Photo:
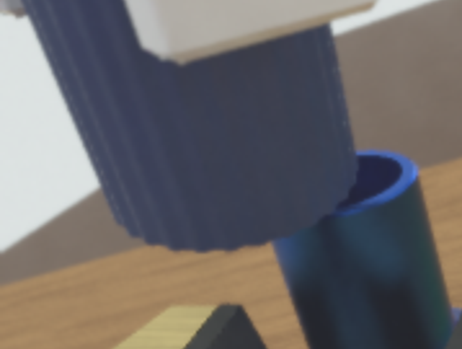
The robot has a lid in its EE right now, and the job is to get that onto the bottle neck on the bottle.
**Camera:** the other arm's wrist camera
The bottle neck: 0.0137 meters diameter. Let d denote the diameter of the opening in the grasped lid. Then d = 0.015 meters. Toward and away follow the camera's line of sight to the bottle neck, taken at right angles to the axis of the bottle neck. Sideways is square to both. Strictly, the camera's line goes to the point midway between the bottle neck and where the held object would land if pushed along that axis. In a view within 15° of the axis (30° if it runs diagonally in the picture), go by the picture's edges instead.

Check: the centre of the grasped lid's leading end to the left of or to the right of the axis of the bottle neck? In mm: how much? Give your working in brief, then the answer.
Leading end at (241, 180), bottle neck at (339, 181)
Gap along the axis ≈ 2.8 mm
Pushed straight on, it lands at (251, 207)
Its miss has a component of 91.8 px to the left
Scale that way ≈ 12.51 px/mm
Offset = 91.8 / 12.51 = 7.3 mm
So: 7.3 mm left

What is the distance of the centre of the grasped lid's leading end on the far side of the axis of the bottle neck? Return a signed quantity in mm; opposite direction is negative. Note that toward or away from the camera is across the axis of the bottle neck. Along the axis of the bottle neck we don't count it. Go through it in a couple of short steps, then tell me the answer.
Leading end at (241, 180), bottle neck at (339, 181)
Gap along the axis ≈ 2.8 mm
Pushed straight on, it lands at (251, 207)
Its miss has a component of 3.4 px nearer to the camera
Scale that way ≈ 4.55 px/mm
Offset = 3.4 / 4.55 = 0.7 mm
So: -0.7

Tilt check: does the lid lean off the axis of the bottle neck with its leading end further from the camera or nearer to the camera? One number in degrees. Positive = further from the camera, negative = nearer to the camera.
14

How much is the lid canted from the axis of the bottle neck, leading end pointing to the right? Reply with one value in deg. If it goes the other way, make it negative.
-3
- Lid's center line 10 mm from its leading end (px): (213, 87)
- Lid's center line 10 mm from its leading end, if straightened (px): (204, 76)
